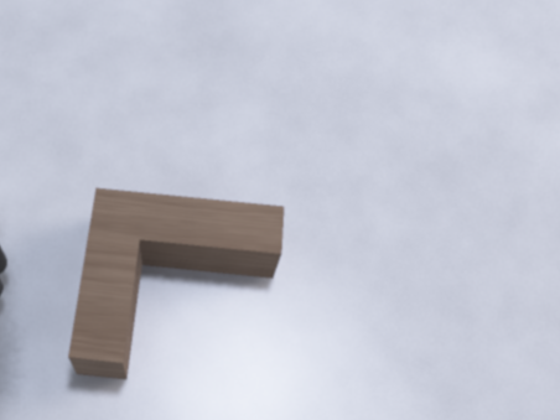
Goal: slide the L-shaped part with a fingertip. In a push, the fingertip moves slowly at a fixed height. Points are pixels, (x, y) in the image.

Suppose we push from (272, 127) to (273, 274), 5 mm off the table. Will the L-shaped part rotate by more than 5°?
Yes.
